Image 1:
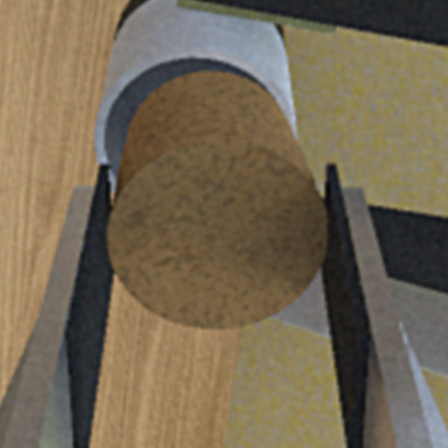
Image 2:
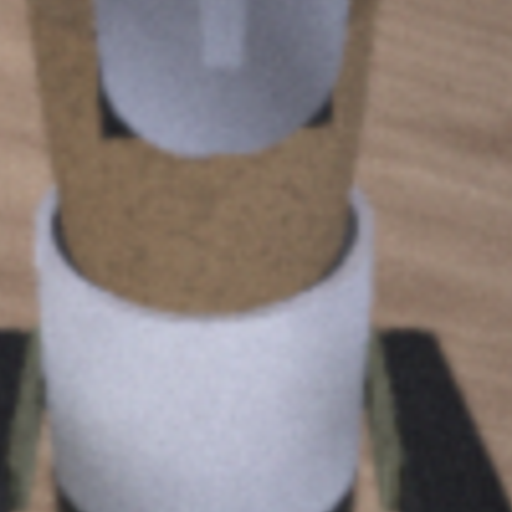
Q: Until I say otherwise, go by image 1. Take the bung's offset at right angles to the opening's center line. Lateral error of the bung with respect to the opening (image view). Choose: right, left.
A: Right

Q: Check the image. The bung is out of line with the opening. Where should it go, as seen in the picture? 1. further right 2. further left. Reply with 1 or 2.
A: 2

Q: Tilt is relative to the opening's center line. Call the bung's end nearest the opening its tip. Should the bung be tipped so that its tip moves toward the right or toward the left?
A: Its tip should move toward the right.
